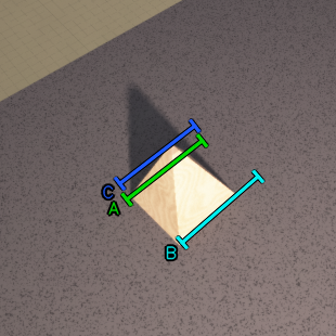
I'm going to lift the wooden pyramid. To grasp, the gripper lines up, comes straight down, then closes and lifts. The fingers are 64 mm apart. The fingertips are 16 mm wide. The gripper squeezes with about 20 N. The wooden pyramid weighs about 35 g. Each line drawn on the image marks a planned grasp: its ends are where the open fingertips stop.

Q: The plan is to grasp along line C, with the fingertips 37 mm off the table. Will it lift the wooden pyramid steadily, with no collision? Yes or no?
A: Yes
